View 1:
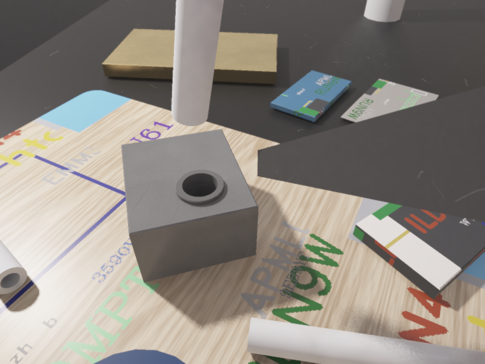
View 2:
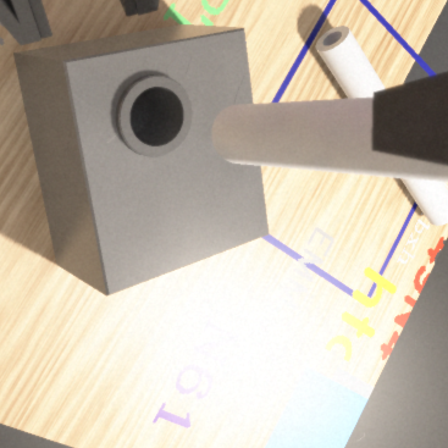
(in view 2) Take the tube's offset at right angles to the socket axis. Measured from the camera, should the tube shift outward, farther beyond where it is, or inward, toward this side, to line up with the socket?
Inward
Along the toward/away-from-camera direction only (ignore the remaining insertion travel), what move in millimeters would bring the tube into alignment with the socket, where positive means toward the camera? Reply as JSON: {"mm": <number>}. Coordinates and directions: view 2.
{"mm": 1.3}
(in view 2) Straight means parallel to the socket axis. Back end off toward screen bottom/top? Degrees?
Toward screen top, 5°
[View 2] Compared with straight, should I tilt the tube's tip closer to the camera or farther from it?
Closer to the camera.
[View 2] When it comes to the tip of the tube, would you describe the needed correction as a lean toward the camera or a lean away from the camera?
Toward
